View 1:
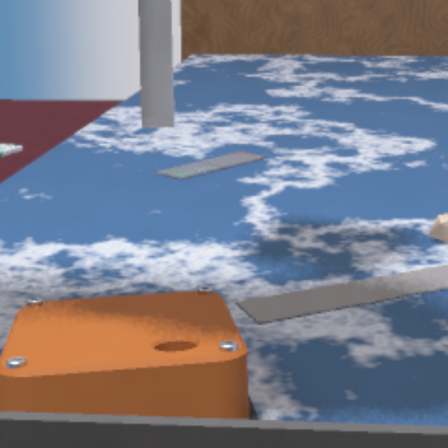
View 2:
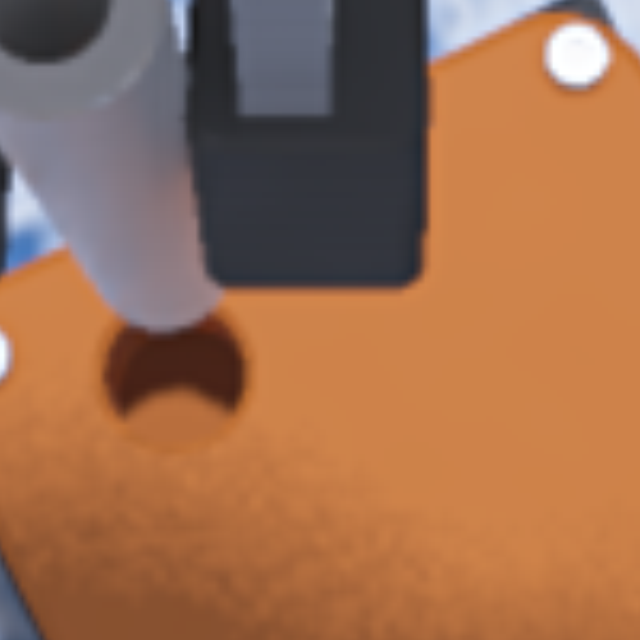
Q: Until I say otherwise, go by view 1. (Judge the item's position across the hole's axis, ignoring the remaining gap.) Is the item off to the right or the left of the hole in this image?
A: The left
